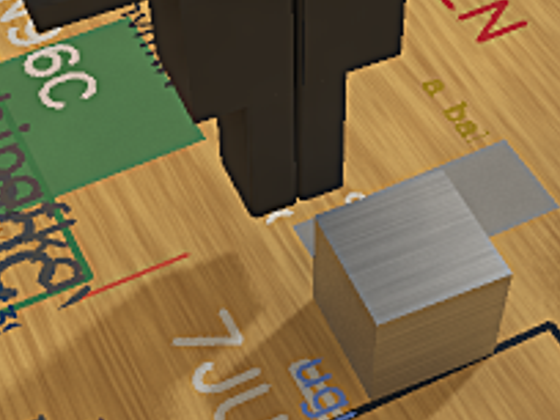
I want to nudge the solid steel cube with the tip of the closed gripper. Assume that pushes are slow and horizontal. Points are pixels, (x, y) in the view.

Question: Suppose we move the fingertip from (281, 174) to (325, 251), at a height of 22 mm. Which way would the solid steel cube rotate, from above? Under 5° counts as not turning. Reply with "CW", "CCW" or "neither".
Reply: CCW
